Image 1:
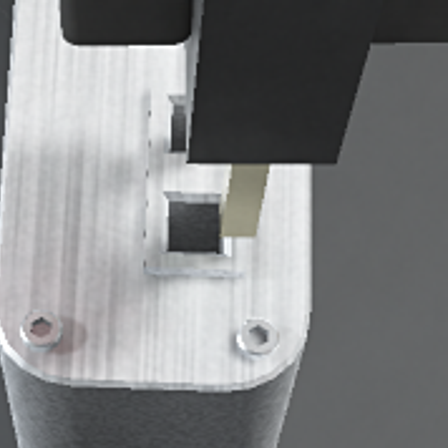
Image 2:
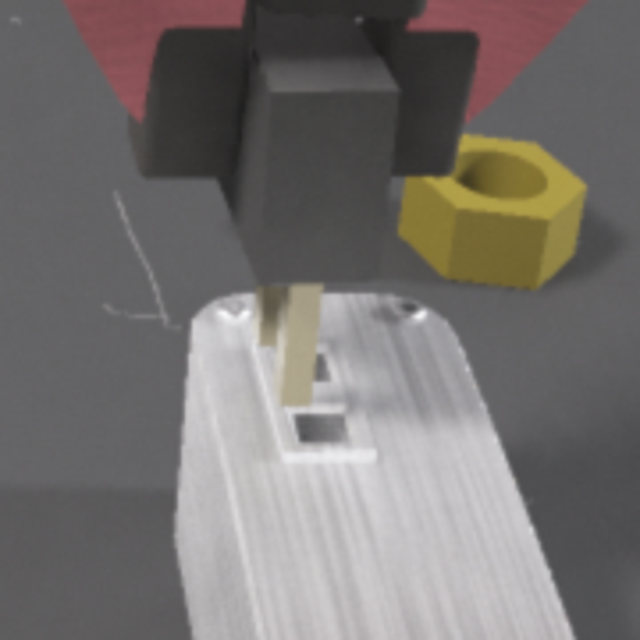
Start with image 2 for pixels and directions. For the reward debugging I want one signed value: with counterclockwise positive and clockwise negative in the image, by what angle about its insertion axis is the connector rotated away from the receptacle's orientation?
3°

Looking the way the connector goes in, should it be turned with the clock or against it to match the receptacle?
With it

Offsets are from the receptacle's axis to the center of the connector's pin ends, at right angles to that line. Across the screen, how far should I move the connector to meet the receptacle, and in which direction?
4.0 mm to the right

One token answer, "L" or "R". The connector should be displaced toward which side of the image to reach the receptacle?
R

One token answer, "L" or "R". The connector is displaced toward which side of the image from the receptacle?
L
